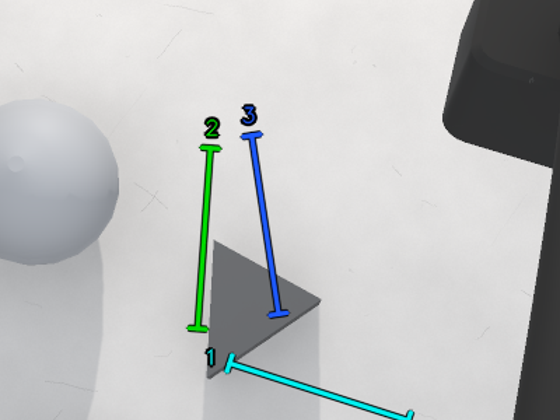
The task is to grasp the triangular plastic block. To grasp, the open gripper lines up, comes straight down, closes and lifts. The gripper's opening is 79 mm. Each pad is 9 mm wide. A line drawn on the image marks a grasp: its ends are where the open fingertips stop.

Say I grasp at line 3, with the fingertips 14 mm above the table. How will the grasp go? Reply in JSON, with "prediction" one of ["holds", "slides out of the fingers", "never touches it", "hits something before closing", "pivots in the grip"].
{"prediction": "hits something before closing"}
